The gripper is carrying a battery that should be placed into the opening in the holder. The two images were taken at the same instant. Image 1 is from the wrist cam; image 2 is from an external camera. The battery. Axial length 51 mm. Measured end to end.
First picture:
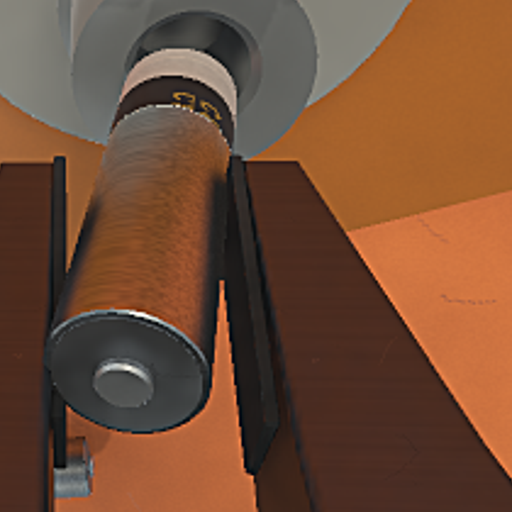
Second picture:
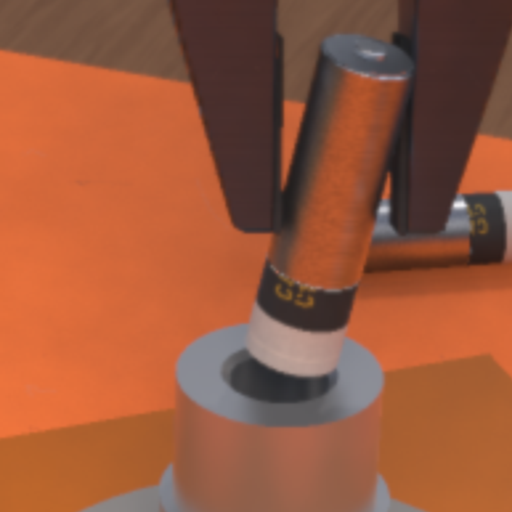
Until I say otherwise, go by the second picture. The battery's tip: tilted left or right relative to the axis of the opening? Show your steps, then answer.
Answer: Tip at (290,352)
50 mm back along its center line: (369,54)
If it were straight, that would be at (304,48)
The difference has a component of 64.9 px right
At about 6.98 px/mm, that's 64.9 / 6.98 = 9.3 mm
Its rear end leans asin(9.3 / 50) = 11° that way, so its tip points left
=> Left

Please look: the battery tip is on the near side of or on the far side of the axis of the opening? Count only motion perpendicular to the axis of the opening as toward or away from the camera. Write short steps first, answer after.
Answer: The second picture: tip at (290,352), opening at (279,373)
The first picture: tip at (179,97), opening at (192,73)
Let g be the gap along the axis, d the offset away from the second picture's camera, and s the offset to the right in the second picture
s ≈ 1.6 mm
In the second picture it looks 3.1 mm out along the axis: 0.86 g + 0.5 d = 3.1
In the first picture it looks 2.5 mm out along the axis: 0.47 g + 0.83 d - 0.3 s = 2.5
Solving: g = 2.3 mm, d = 2.3 mm
=> Far side
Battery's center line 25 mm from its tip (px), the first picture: (157,208)
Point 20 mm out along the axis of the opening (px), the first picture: (212,156)
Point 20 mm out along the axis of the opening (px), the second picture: (284,254)
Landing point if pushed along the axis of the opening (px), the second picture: (290,365)
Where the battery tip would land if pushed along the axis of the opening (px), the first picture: (177,89)
